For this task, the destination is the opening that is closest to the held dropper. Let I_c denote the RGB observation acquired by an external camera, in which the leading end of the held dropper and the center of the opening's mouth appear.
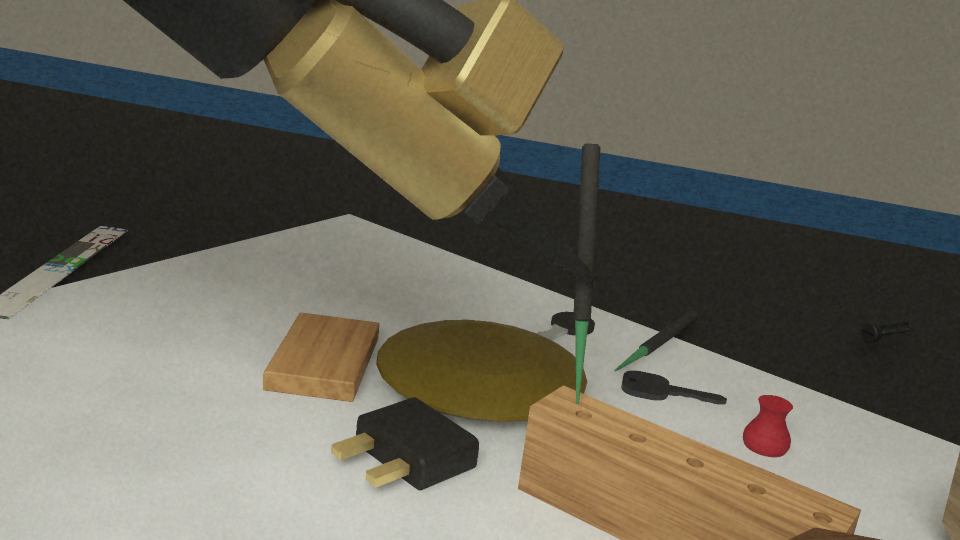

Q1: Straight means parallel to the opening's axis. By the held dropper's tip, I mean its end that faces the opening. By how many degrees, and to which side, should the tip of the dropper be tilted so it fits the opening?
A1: 6° to the left
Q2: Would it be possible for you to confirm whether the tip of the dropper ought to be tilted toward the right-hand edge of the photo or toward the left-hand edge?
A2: It ought to be tilted toward the left-hand edge.
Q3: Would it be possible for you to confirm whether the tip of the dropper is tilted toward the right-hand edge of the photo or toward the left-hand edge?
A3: It is tilted toward the right-hand edge.
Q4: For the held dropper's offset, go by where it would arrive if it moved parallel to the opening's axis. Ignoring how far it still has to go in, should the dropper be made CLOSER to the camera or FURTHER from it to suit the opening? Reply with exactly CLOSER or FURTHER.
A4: CLOSER
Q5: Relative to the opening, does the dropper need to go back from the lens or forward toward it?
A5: Forward toward the lens, 5 mm.
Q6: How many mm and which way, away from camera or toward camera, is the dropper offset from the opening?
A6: 5 mm away from the camera.
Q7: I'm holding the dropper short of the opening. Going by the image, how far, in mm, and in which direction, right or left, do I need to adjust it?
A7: 3 mm, right
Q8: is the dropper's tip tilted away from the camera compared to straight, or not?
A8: no
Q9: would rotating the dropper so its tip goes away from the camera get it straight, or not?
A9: yes
